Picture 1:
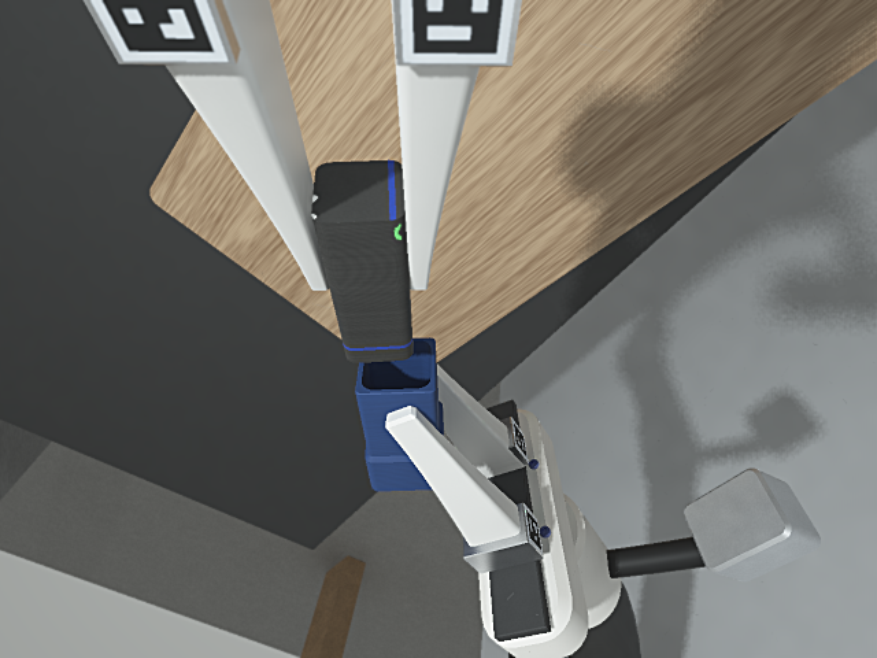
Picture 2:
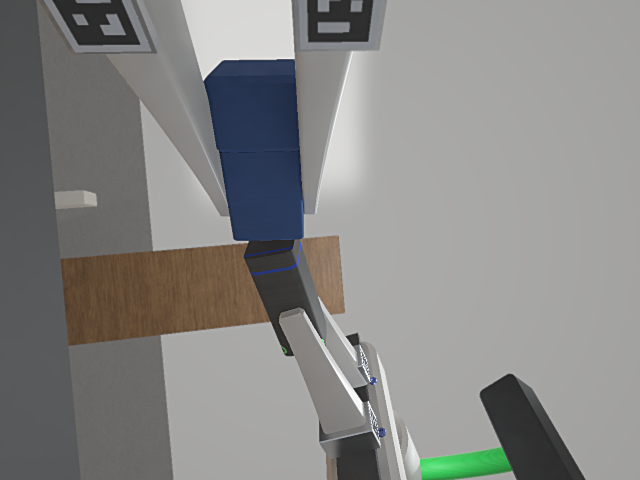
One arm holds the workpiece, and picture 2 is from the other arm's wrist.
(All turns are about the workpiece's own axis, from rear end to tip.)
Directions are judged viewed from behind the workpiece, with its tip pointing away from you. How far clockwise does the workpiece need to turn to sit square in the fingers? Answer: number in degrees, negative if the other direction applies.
3
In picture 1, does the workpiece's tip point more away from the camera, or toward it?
Away
